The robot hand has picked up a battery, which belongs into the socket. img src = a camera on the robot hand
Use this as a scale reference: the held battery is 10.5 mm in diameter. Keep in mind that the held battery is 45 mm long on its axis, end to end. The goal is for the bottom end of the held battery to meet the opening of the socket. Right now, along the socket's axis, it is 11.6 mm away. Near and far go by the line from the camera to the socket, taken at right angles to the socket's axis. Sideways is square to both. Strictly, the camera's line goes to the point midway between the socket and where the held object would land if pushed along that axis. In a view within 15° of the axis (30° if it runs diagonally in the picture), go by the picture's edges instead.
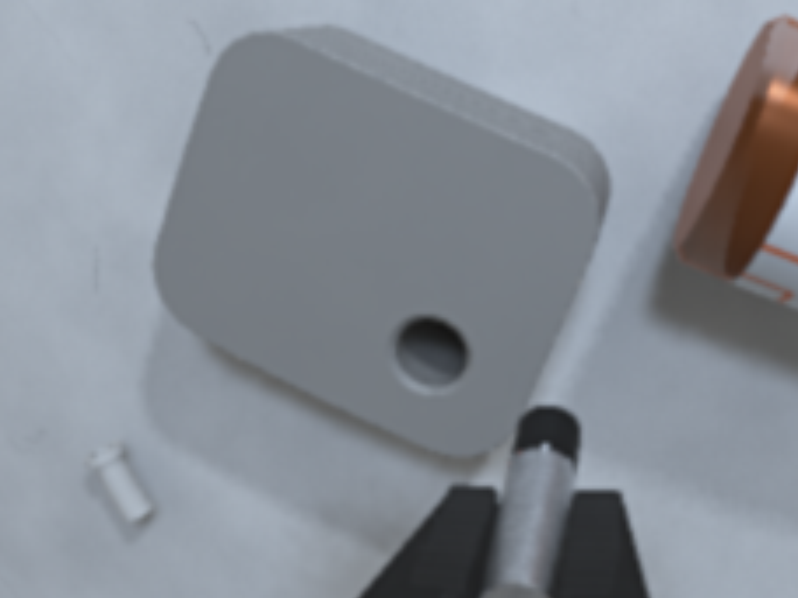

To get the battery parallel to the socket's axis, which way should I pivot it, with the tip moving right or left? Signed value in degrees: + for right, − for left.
+4
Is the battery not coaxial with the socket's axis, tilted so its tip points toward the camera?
Yes
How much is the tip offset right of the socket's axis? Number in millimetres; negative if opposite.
+23.5
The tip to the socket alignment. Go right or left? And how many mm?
Left, 23.5 mm
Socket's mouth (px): (429, 355)
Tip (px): (549, 430)
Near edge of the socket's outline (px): (442, 324)
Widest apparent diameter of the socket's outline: 75 px
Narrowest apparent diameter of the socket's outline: 65 px
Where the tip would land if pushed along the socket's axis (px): (557, 402)
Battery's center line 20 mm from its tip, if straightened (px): (533, 488)
